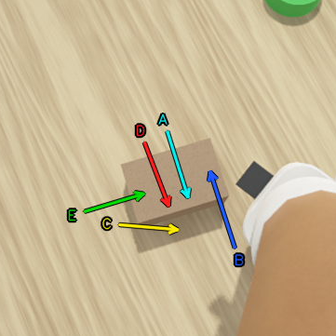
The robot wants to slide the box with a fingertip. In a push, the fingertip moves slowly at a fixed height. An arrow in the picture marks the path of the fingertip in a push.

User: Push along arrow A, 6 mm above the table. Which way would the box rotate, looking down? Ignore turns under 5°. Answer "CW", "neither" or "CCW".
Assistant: CW
